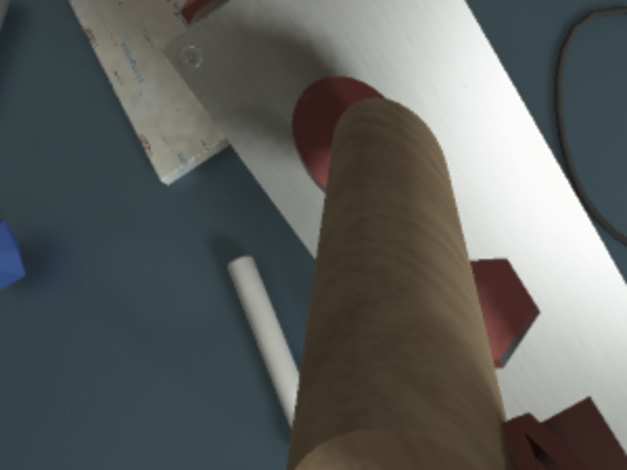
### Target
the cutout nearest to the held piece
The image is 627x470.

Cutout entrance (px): [353, 145]
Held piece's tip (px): [391, 170]
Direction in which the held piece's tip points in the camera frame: [0.05, -0.44, 0.90]
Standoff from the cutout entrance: 35.3 mm
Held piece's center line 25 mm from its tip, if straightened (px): [404, 207]
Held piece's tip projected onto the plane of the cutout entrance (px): [377, 130]
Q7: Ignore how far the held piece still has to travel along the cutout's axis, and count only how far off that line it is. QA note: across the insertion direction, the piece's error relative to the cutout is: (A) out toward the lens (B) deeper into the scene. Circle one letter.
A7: A
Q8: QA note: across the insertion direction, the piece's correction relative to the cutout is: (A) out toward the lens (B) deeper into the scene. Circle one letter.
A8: B
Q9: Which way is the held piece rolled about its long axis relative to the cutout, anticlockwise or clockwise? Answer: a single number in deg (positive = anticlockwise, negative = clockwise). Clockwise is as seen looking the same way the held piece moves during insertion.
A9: -7
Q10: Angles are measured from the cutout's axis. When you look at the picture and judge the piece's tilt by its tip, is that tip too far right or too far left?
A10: The tip is too far right.
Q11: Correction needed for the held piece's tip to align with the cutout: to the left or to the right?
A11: Left
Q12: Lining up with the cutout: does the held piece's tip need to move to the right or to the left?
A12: Left
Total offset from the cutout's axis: 7.6 mm
